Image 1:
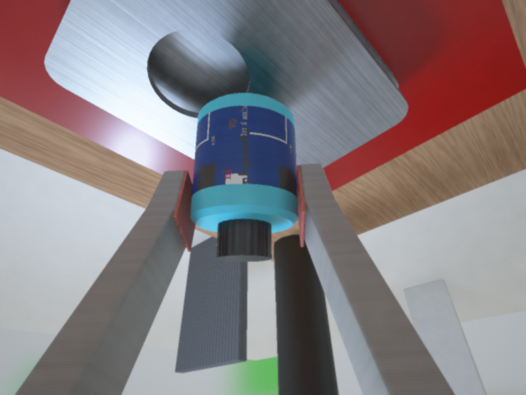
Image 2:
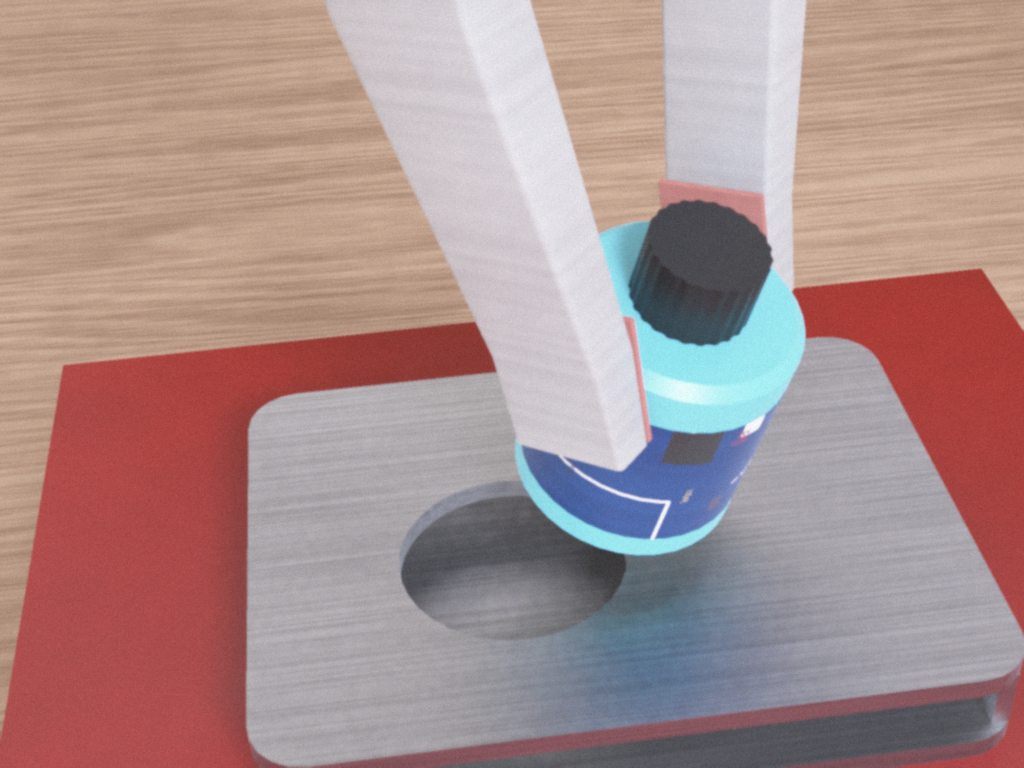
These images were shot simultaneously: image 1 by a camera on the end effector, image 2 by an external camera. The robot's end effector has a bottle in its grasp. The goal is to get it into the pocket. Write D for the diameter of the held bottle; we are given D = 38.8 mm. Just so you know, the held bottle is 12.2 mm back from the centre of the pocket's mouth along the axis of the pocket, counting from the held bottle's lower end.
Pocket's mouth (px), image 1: (199, 80)
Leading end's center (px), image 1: (246, 119)
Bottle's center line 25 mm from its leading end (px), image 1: (245, 176)
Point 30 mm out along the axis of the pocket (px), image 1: (190, 131)
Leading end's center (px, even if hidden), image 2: (621, 468)
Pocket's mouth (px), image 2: (512, 555)
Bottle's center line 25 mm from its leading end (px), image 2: (657, 377)
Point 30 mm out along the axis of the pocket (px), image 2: (506, 423)
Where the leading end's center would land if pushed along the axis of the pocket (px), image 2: (620, 520)
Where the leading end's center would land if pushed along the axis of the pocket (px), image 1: (247, 100)

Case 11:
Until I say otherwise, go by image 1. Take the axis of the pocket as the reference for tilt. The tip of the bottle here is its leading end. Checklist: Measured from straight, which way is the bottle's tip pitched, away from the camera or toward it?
The tip is pitched 17° toward the camera.

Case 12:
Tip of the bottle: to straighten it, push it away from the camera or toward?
Away

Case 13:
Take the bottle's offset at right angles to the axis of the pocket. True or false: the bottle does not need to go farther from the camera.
True

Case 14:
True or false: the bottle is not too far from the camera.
False

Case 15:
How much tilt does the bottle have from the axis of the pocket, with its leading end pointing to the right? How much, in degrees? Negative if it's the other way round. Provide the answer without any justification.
-2

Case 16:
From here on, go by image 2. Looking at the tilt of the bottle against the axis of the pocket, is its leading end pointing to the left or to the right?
Left

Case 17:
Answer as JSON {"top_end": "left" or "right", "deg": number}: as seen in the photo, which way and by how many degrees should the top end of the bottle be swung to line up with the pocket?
{"top_end": "left", "deg": 13}

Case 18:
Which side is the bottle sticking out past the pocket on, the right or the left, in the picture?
right

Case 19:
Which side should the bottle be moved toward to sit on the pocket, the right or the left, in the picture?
left
